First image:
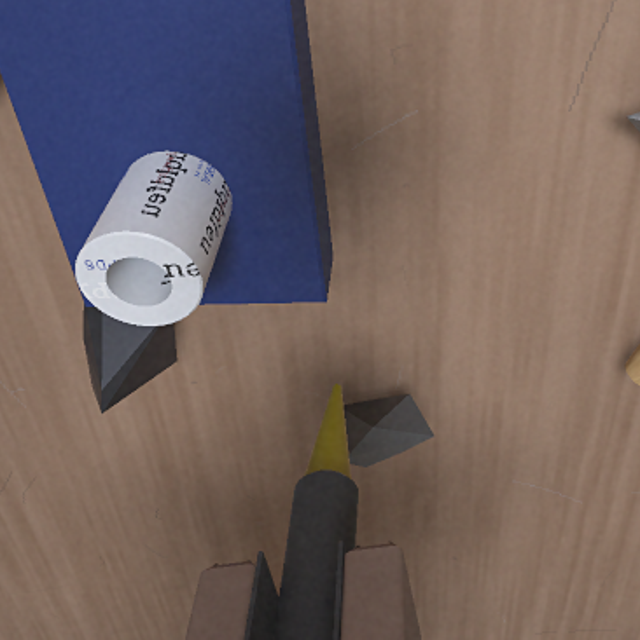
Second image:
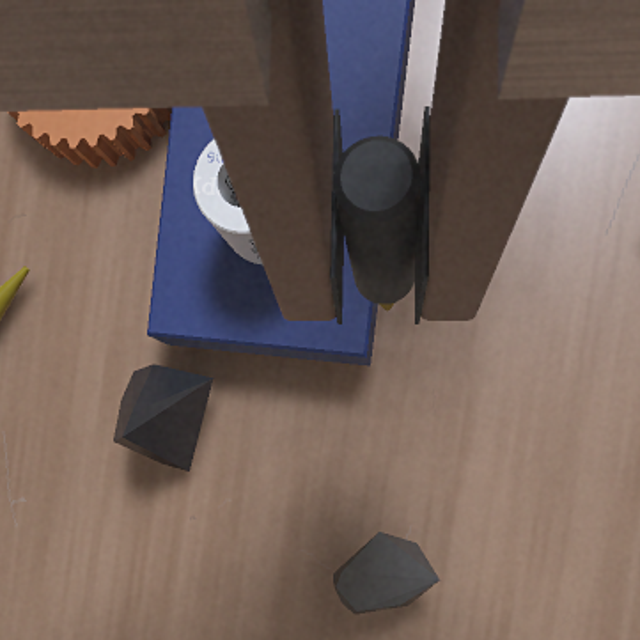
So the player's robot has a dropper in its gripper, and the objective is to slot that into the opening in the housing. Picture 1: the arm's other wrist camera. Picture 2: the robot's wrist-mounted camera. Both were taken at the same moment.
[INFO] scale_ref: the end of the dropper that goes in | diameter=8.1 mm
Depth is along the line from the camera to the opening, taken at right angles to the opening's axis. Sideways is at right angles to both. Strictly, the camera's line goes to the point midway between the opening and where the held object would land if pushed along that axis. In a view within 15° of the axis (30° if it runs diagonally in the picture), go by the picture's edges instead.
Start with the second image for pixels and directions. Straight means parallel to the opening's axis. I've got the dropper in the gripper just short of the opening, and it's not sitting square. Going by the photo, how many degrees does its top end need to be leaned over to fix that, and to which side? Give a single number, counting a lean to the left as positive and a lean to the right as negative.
2°
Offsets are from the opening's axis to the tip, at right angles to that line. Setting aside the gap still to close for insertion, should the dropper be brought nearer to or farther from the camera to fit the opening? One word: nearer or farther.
farther
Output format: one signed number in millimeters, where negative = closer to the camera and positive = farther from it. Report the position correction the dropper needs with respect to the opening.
37.1
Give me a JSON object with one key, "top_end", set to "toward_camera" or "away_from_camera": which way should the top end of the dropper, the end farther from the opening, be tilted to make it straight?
{"top_end": "toward_camera"}
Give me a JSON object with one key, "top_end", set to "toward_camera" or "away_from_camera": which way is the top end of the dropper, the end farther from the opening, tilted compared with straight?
{"top_end": "away_from_camera"}
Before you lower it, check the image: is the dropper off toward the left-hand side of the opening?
No
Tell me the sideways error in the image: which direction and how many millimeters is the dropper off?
Right, 15.0 mm
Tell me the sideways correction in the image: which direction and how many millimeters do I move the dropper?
Left, 15.0 mm
